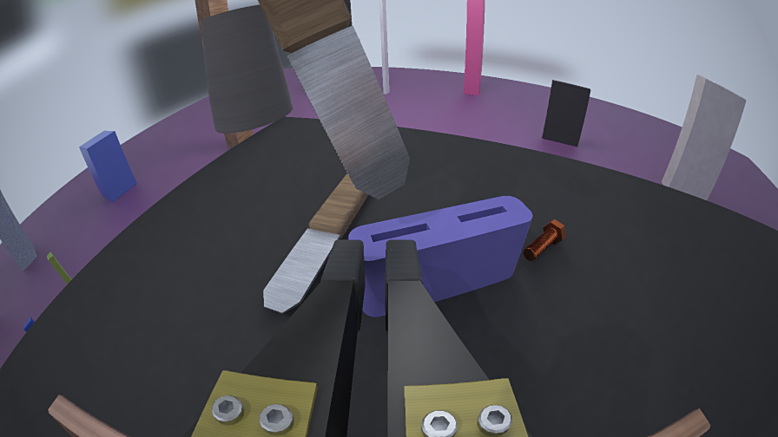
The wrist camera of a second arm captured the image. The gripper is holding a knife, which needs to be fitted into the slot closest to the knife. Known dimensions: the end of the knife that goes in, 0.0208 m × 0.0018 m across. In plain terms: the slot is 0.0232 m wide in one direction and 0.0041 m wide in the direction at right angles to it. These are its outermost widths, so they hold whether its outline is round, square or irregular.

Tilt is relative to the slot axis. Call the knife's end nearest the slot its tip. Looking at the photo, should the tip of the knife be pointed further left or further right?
It should be pointed further left.

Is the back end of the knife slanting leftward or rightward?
It slants leftward.

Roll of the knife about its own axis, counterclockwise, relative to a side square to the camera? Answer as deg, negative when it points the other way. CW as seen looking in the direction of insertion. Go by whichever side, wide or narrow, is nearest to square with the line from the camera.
11

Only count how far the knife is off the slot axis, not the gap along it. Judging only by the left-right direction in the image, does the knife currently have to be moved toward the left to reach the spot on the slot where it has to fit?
No

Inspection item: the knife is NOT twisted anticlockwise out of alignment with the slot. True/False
False

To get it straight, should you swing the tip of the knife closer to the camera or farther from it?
farther
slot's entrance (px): (400, 232)
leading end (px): (391, 191)
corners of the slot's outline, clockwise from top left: (370, 235), (426, 223), (430, 229), (373, 242)
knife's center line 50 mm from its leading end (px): (327, 55)
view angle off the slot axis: 48°
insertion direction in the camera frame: [0.04, 0.78, 0.63]

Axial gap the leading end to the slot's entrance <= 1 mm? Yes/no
no
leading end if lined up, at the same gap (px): (399, 189)
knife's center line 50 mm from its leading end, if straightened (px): (385, 42)
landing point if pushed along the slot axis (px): (392, 234)
